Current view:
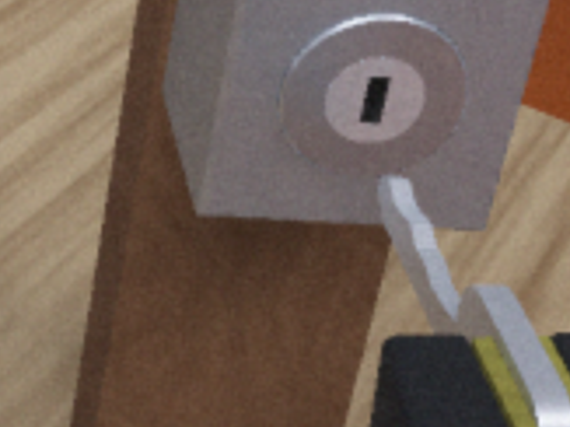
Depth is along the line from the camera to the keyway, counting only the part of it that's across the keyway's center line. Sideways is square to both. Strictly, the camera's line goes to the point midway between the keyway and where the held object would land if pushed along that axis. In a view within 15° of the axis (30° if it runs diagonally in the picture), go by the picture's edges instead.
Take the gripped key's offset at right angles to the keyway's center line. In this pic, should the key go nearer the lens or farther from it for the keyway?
Nearer
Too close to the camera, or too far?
Too far.
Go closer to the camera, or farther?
Closer.
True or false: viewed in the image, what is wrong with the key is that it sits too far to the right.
False
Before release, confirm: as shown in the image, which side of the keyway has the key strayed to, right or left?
Left
